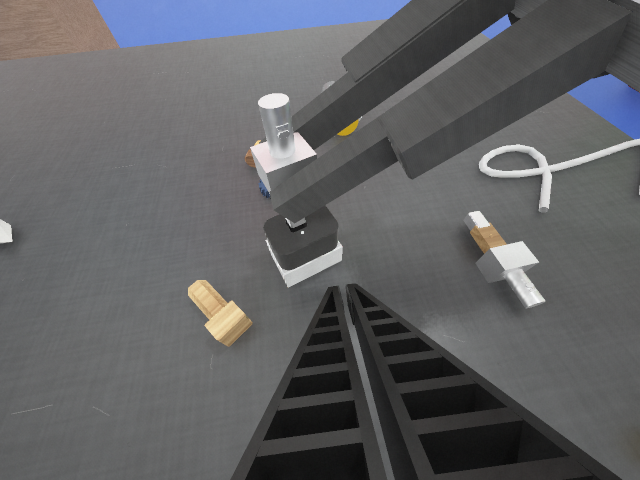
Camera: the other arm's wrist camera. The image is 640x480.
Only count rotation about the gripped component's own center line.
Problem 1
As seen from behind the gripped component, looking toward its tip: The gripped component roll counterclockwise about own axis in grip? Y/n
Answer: yes

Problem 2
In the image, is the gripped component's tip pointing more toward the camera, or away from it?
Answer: away

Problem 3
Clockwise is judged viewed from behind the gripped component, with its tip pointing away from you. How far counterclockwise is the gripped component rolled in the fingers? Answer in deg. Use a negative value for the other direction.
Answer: 14

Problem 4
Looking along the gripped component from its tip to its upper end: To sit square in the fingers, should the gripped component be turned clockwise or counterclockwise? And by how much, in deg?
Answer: 14° counterclockwise
